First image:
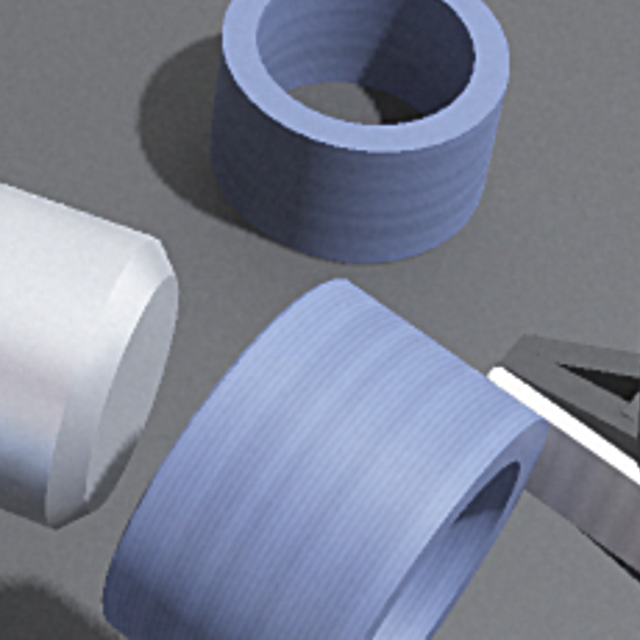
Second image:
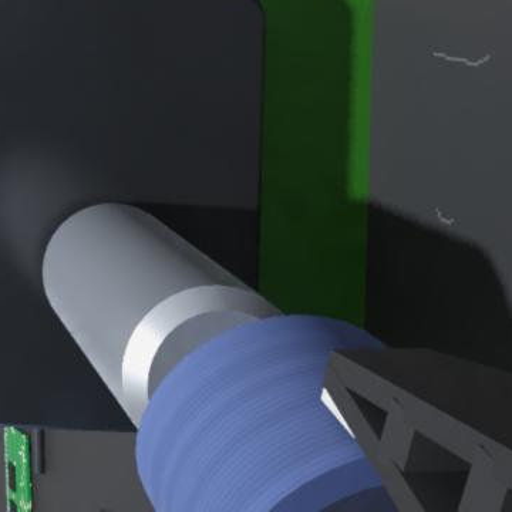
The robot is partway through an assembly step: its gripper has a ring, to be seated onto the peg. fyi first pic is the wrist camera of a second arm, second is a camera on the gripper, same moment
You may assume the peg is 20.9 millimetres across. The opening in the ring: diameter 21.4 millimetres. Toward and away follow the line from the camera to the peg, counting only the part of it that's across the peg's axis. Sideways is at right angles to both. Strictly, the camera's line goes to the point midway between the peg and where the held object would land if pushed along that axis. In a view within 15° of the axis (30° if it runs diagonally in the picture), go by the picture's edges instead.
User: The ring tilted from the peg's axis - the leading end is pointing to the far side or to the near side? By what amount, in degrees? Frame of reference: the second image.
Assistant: near side, 14.7 degrees

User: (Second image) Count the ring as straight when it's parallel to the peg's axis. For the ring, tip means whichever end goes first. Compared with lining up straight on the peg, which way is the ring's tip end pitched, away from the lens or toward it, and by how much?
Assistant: Toward the lens, 14.7°

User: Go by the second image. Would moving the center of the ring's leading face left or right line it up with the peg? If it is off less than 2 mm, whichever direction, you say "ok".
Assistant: ok

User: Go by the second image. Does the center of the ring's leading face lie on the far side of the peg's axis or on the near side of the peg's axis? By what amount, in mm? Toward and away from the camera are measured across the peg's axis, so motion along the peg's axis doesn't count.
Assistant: far side, 1.4 mm

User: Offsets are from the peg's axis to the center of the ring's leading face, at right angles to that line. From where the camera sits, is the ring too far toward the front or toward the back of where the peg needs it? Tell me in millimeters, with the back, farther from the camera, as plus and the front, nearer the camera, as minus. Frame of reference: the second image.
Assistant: +1.4 mm
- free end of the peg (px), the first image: (133, 392)
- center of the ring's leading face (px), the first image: (229, 449)
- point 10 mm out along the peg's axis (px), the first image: (270, 444)
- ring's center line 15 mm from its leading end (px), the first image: (411, 586)
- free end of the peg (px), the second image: (224, 387)
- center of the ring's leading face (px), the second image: (270, 430)
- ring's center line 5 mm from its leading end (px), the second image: (300, 471)
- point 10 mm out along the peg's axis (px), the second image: (272, 436)
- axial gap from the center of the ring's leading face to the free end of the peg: 7.4 mm
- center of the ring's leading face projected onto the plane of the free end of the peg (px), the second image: (235, 394)
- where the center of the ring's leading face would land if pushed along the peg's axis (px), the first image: (128, 411)

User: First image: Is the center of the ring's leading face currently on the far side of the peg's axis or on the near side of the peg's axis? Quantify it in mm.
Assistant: far side, 0.5 mm

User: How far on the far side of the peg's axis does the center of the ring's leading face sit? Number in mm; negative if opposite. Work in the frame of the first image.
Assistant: 0.5

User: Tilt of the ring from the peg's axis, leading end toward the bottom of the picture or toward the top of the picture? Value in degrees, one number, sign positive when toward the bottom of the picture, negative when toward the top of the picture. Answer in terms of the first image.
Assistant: -15.8
